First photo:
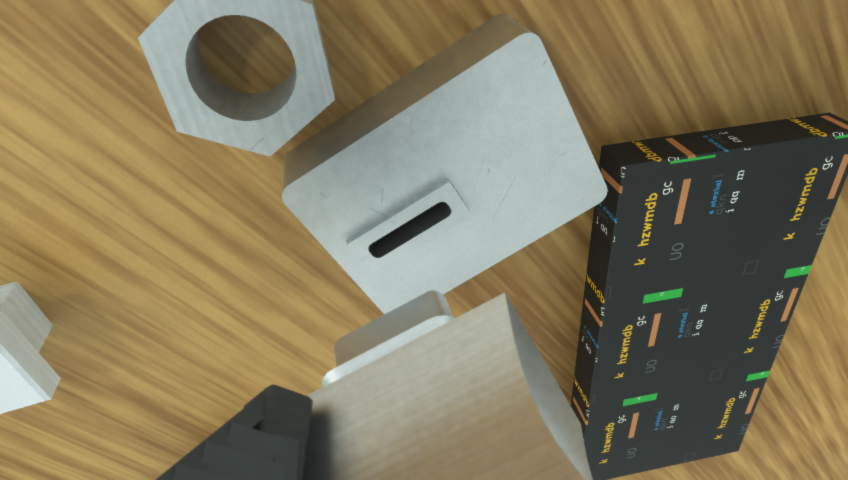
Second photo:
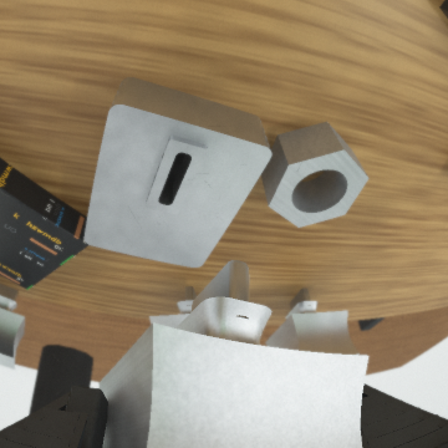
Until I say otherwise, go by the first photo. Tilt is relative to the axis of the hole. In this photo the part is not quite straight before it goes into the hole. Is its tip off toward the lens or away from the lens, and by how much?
Toward the lens, 5.0°

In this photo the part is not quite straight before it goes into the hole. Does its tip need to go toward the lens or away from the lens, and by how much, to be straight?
Away from the lens, 5.0°

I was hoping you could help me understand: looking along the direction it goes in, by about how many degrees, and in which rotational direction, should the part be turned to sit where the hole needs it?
3.5° counterclockwise

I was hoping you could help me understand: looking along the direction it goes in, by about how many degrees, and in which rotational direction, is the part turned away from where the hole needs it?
3.5° clockwise

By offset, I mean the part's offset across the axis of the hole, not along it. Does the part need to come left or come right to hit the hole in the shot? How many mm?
Right, 10 mm

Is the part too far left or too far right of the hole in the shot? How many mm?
Left, 10 mm

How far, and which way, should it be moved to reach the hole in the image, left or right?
10 mm right

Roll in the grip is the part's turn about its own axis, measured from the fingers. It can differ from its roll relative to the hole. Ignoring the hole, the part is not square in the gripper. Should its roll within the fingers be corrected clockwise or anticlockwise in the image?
Anticlockwise

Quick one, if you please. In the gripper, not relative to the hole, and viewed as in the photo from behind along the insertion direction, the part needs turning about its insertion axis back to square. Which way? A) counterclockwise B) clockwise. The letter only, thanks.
A

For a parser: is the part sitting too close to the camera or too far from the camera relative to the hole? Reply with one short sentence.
It is too close to the camera.

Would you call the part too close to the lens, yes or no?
Yes

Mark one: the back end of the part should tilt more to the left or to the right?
left

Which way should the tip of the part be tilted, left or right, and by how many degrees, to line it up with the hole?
Right, 1.9 degrees

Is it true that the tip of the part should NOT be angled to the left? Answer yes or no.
yes
